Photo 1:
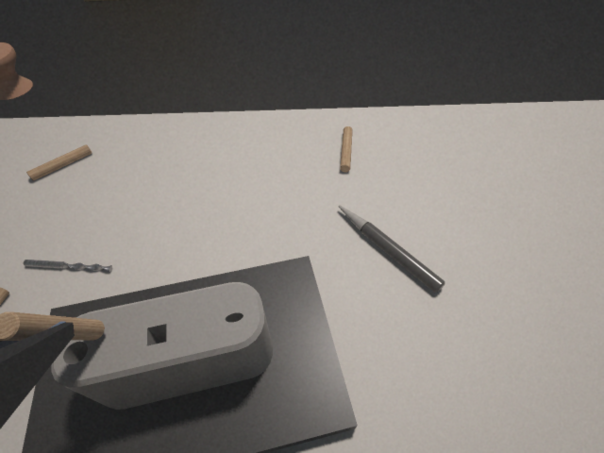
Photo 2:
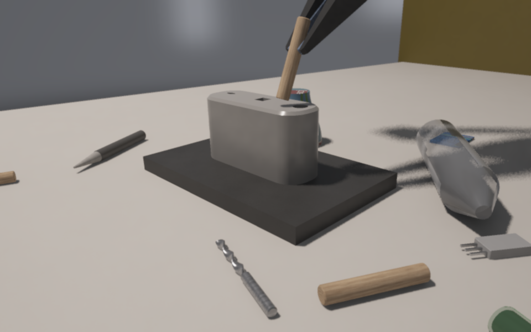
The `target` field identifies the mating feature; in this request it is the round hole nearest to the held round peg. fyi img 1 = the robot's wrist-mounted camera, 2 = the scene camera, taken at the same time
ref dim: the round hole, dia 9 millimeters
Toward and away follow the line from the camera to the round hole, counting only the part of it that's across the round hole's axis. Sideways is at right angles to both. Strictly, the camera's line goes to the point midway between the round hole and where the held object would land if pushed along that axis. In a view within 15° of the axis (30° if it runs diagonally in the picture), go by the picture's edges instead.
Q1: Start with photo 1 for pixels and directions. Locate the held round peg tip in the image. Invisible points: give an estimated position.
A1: (95, 329)
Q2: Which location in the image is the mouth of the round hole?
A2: (75, 352)
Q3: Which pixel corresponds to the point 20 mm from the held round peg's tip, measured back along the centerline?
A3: (63, 328)
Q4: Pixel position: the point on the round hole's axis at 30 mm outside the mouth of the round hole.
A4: (27, 322)
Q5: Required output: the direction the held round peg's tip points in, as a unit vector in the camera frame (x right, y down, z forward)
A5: [0.00, 0.29, 0.96]
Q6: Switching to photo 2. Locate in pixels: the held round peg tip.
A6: (282, 99)
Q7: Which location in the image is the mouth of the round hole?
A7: (300, 106)
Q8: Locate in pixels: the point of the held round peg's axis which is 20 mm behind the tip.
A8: (291, 64)
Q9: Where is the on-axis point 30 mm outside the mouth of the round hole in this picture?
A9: (300, 52)
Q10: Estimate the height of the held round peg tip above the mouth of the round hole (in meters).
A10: 0.004 m
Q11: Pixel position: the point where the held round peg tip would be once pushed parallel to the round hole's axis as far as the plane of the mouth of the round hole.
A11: (282, 106)
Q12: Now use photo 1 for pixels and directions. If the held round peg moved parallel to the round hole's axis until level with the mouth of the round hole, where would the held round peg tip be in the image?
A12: (99, 333)
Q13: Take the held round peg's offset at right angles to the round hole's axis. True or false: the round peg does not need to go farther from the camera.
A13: False
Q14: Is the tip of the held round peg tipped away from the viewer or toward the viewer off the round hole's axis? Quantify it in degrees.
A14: Away, 11°
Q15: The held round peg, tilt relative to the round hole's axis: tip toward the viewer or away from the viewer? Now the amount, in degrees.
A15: Away, 11°
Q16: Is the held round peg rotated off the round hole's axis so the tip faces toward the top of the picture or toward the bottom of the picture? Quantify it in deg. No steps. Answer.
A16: Up, 17°
